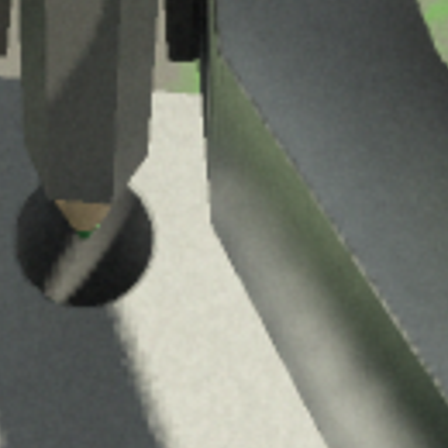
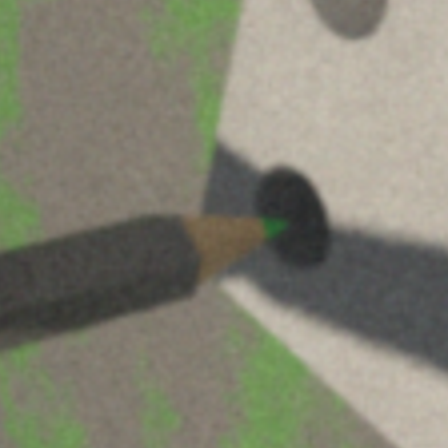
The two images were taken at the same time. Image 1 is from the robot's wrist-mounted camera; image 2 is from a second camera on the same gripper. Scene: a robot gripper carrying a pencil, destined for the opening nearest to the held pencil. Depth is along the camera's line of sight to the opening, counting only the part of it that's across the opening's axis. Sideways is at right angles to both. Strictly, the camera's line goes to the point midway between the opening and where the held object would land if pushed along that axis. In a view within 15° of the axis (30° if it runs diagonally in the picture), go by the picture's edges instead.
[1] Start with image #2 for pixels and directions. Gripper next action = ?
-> It's lined up and straight, so push it straight in.
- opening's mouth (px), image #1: (83, 234)
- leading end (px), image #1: (84, 233)
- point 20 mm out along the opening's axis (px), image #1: (85, 124)
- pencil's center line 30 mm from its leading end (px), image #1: (87, 56)
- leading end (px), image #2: (282, 224)
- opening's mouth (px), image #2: (290, 218)
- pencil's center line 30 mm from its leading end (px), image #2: (59, 284)
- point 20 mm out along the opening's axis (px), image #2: (148, 256)
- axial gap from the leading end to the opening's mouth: 1.8 mm
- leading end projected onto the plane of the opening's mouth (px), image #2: (294, 220)
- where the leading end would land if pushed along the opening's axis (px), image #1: (84, 242)
